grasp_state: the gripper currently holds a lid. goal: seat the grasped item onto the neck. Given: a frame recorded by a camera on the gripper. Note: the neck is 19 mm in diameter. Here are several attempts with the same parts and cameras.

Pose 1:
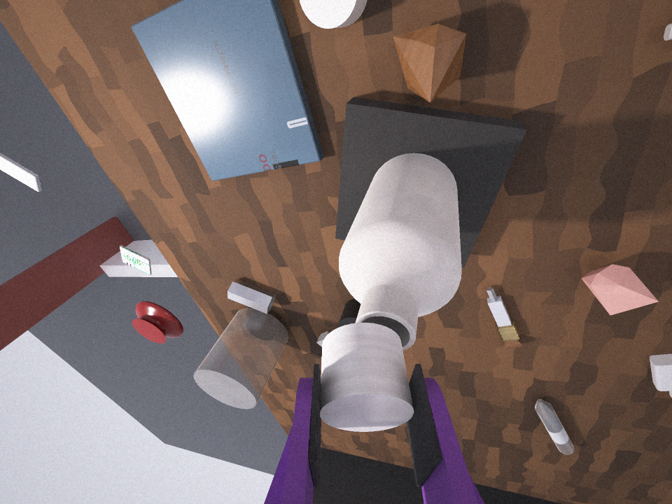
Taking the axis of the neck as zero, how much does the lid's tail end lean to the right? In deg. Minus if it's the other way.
16

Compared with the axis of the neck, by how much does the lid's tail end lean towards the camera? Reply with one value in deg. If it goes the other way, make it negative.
-2
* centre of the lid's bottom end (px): [361, 345]
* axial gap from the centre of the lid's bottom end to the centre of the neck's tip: 3.5 mm

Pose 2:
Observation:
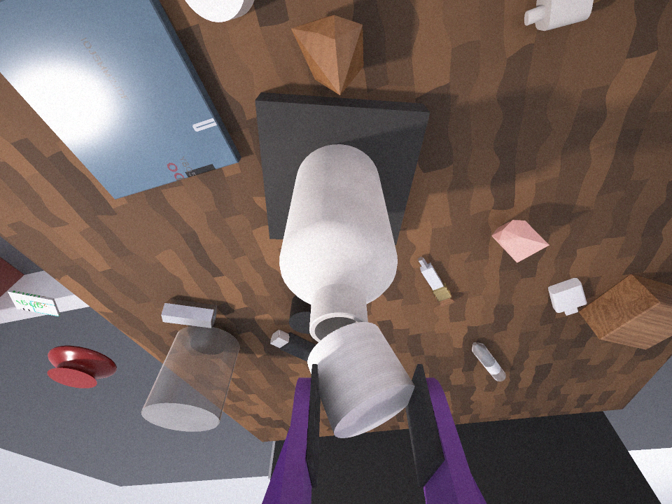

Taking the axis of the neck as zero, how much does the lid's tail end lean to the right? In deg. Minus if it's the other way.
23

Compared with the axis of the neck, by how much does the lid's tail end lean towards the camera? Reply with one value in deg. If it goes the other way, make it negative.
-1
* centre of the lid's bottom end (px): [344, 348]
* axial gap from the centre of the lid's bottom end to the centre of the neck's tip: 4.9 mm
